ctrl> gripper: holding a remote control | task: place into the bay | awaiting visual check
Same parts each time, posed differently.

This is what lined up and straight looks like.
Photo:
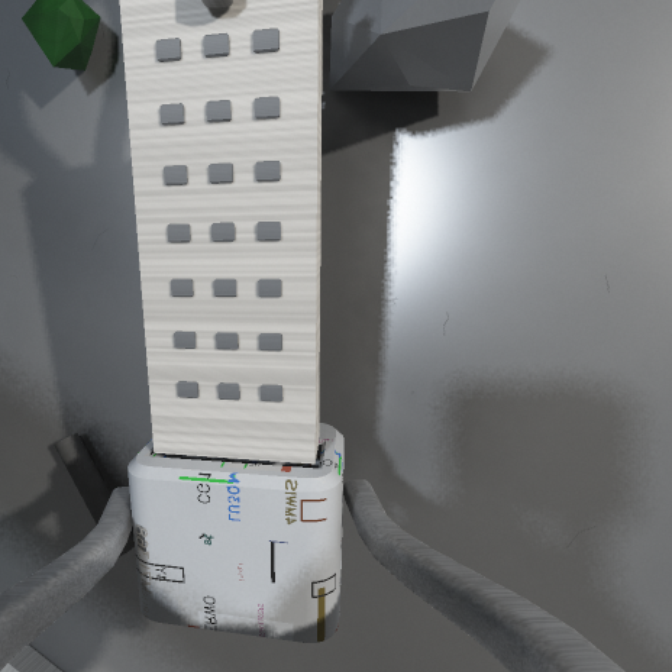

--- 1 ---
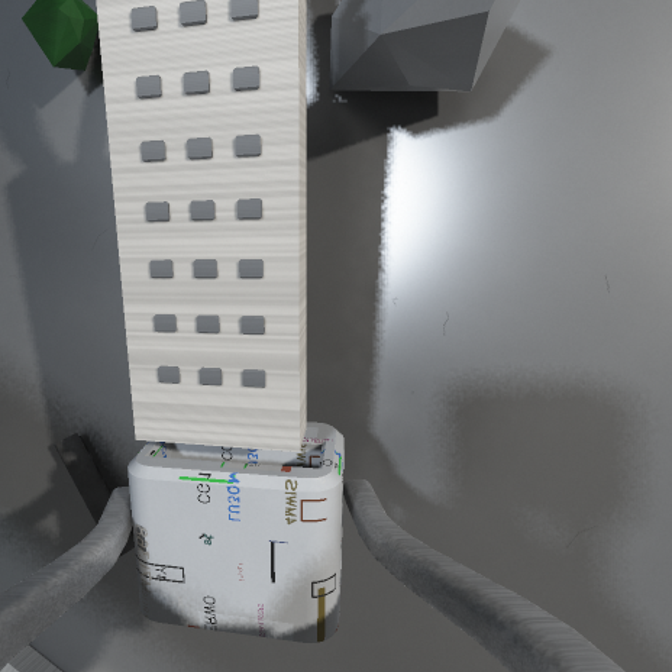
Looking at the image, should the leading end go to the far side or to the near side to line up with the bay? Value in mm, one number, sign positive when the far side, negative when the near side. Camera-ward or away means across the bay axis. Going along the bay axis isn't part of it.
2
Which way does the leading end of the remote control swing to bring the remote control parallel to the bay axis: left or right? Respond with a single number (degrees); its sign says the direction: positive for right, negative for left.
0
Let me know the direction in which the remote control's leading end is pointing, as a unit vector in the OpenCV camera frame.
[0.03, 0.97, 0.26]

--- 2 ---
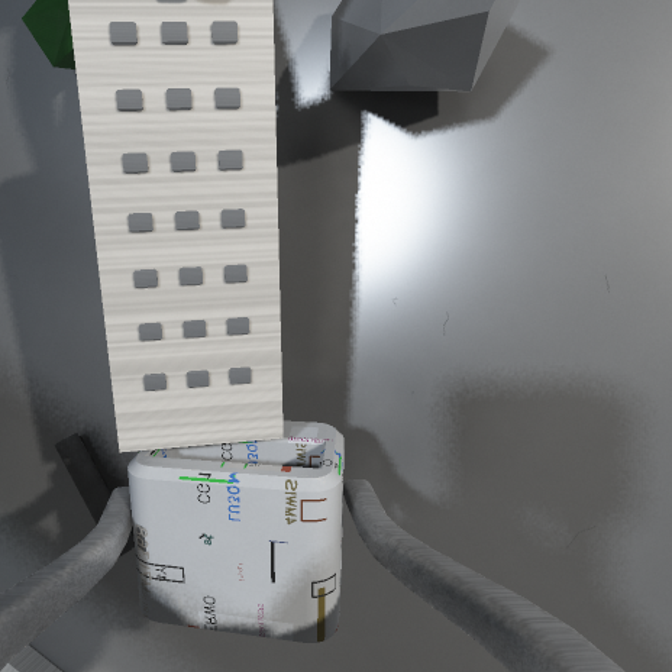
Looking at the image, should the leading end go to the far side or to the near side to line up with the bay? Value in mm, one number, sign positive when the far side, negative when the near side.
-3
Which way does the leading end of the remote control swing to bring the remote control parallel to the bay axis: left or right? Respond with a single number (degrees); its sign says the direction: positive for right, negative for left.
-1
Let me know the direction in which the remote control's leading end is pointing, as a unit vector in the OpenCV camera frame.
[0.04, 0.96, 0.26]
